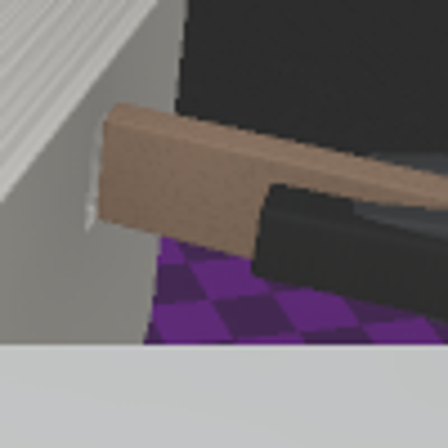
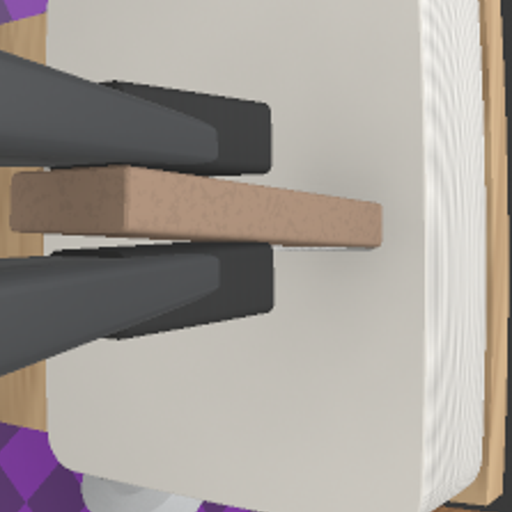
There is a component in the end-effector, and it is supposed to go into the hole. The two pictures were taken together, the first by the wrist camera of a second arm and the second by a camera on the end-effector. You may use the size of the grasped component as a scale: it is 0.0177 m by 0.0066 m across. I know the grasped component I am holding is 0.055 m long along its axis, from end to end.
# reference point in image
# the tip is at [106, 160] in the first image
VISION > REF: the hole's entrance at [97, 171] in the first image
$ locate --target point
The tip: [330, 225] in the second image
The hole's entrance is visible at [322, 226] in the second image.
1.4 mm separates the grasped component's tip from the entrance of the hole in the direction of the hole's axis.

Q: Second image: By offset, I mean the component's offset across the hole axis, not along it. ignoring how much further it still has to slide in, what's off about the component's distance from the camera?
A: it's too close
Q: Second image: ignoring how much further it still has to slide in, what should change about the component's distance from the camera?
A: make it farther
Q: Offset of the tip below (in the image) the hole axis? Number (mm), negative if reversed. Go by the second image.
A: -0.3
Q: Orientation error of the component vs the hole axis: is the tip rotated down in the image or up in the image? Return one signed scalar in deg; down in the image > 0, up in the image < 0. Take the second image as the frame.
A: 2
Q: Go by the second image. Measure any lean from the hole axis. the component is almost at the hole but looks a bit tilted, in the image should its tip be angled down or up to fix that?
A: its tip should be angled up.
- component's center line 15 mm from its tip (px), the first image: [202, 184]
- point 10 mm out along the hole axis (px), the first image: [160, 185]
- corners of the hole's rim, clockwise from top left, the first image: [109, 106], [100, 211], [85, 235], [93, 128]
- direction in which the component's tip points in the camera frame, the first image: [-0.91, -0.24, 0.33]
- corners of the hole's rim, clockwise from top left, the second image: [271, 204], [376, 200], [376, 251], [271, 251]
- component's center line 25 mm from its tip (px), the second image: [234, 216]
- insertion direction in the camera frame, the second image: [0.59, 0.01, 0.81]
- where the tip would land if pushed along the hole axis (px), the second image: [335, 225]
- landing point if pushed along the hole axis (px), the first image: [97, 158]
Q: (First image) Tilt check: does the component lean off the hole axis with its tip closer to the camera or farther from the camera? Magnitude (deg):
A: 2° farther
